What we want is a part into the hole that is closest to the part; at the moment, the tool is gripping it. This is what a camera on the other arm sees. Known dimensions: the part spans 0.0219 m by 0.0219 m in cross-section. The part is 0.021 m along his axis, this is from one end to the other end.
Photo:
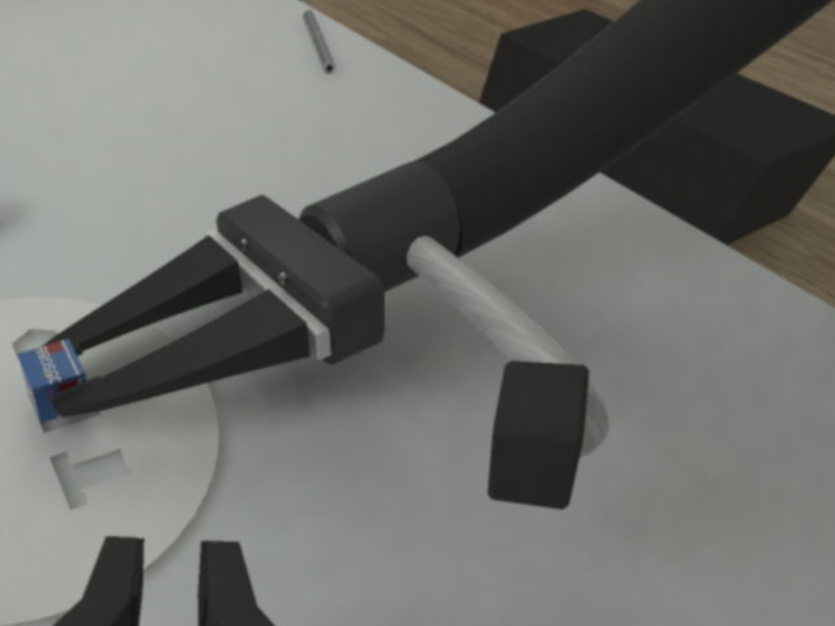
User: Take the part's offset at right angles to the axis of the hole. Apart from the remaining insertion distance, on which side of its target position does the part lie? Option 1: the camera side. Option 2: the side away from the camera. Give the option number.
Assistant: 1

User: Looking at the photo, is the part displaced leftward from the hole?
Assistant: Yes
